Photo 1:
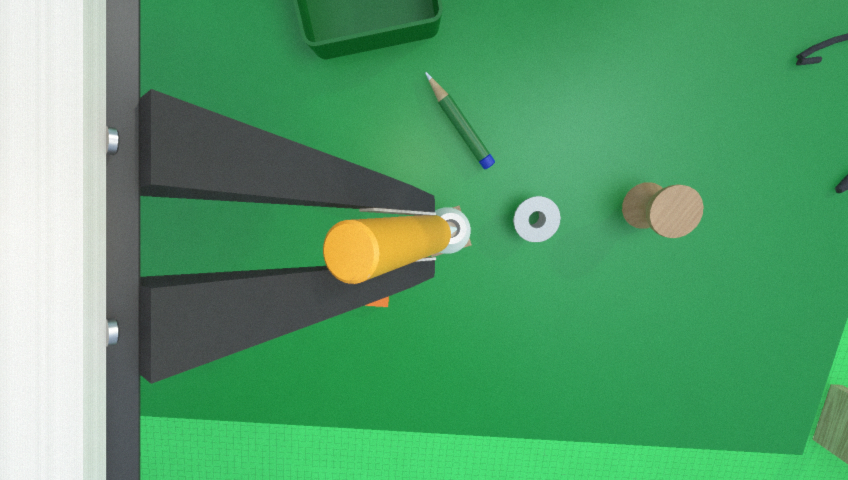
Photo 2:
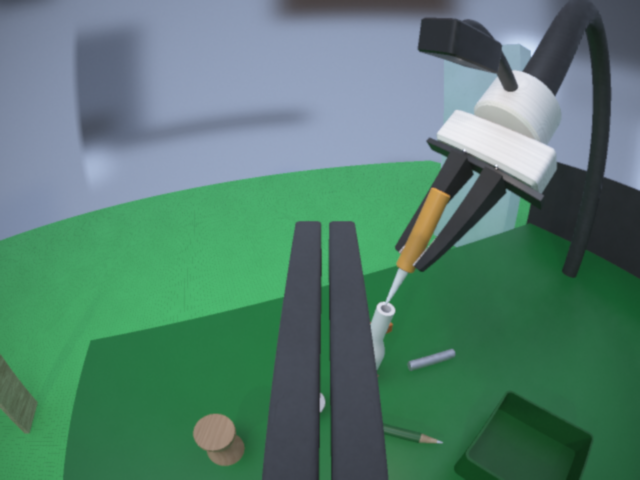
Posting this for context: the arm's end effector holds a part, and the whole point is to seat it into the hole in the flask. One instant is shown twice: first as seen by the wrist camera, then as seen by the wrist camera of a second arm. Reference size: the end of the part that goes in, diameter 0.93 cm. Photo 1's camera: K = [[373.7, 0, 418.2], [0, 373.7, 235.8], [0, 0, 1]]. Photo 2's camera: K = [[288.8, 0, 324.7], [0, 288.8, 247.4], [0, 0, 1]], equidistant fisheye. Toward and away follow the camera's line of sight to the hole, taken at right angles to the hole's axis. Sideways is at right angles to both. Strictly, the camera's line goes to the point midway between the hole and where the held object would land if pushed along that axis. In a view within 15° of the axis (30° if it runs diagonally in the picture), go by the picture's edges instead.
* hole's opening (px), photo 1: [450, 228]
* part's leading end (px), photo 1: [455, 229]
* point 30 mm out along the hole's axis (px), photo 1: [453, 227]
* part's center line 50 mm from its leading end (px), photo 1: [423, 235]
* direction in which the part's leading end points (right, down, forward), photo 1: [0.35, -0.07, 0.94]
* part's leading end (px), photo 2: [385, 304]
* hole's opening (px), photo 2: [386, 308]
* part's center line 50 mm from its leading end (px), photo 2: [411, 255]
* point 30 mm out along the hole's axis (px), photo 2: [395, 284]
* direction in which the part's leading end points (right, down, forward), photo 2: [-0.34, 0.87, 0.35]
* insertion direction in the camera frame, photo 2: [-0.12, 0.82, 0.56]
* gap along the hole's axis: 6.5 mm
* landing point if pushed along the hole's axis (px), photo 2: [384, 309]
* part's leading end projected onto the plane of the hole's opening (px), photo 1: [454, 229]

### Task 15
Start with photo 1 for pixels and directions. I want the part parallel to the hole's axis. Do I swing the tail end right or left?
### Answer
right

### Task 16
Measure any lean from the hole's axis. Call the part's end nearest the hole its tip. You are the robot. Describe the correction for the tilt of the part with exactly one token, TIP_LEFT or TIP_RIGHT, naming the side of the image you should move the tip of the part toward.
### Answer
TIP_LEFT

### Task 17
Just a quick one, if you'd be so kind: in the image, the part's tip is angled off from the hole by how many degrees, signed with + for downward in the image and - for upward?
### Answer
-4°

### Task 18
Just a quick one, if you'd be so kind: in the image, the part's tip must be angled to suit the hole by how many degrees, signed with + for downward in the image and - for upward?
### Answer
+4°

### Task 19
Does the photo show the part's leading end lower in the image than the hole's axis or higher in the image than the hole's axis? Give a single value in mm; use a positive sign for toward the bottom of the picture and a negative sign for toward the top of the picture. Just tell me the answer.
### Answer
+0.4
